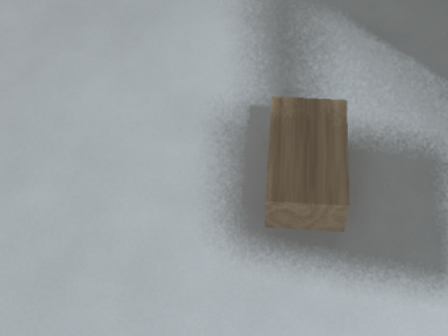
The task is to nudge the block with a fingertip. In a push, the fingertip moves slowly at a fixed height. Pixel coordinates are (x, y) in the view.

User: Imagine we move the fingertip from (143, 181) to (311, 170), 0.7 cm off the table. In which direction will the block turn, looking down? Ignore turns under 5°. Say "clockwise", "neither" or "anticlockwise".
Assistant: anticlockwise
